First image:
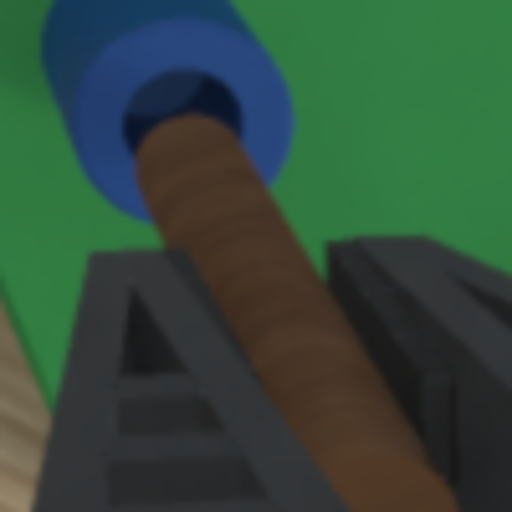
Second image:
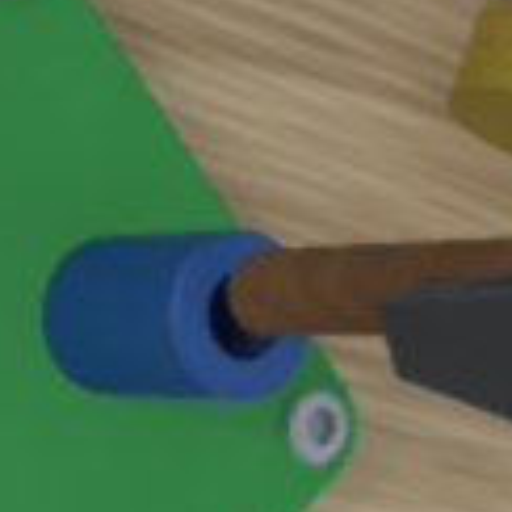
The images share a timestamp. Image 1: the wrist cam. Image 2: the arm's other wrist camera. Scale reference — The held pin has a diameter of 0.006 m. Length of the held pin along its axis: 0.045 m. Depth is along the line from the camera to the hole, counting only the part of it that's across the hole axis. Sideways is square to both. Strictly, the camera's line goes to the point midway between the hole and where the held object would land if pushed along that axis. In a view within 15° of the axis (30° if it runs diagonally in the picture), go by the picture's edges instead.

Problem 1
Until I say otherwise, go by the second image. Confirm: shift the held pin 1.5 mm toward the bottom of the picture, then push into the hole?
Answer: Yes. It's already straight, so go ahead.
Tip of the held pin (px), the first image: (190, 169)
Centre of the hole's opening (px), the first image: (183, 126)
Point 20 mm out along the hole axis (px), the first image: (248, 245)
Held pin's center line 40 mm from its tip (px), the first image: (349, 472)
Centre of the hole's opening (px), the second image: (245, 314)
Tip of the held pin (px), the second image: (264, 292)
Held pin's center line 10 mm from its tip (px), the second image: (355, 290)
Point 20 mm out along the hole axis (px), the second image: (433, 312)
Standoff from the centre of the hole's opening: 2.8 mm
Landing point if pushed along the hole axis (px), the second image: (240, 292)
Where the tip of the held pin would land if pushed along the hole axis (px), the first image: (182, 153)
